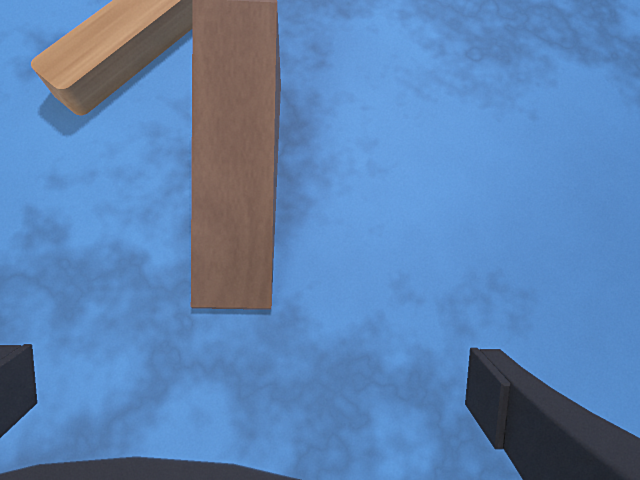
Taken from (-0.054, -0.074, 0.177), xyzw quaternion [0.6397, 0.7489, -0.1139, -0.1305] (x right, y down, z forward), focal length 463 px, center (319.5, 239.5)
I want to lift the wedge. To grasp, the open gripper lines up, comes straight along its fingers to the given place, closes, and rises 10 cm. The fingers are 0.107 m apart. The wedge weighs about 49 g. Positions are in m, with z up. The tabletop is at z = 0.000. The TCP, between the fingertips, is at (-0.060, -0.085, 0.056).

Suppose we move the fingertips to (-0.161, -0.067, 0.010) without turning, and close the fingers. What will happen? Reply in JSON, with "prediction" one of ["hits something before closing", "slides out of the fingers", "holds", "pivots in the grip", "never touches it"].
{"prediction": "hits something before closing"}

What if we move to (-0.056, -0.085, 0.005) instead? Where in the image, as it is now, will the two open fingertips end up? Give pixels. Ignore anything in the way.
(109, 393) and (416, 394)
